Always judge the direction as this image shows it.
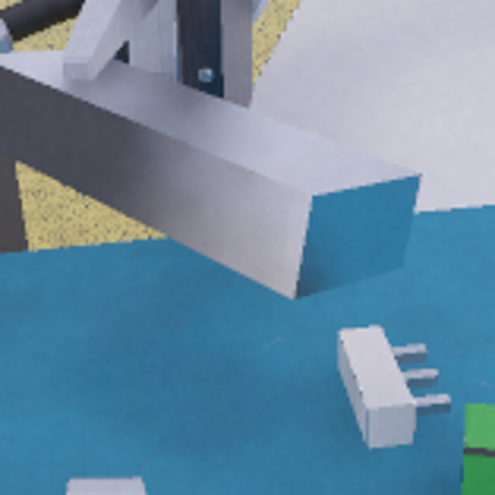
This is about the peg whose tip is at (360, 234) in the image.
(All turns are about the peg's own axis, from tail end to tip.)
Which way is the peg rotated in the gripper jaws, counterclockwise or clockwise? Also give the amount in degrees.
Clockwise, 14 deg
